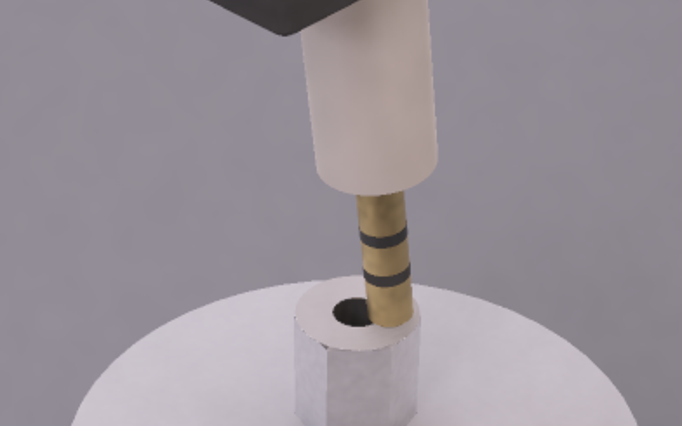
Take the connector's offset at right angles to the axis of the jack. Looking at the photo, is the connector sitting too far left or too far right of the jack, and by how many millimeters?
Too far right, 2.6 mm
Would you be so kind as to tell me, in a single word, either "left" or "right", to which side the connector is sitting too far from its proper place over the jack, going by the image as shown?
right
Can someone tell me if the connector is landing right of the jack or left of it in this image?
It's landing right of it.
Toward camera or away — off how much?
1.0 mm toward the camera.
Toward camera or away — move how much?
1.0 mm away from the camera.
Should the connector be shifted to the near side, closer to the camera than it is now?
No
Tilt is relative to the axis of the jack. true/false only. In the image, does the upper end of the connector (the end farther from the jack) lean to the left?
true
